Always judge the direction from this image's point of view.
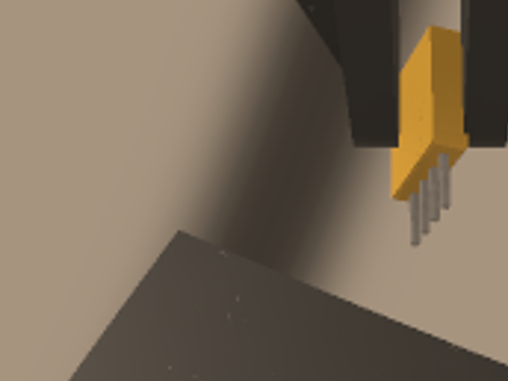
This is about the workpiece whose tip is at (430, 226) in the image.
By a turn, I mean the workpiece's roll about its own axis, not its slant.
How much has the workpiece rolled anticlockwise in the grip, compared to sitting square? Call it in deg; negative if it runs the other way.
-21.8
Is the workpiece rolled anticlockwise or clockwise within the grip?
clockwise
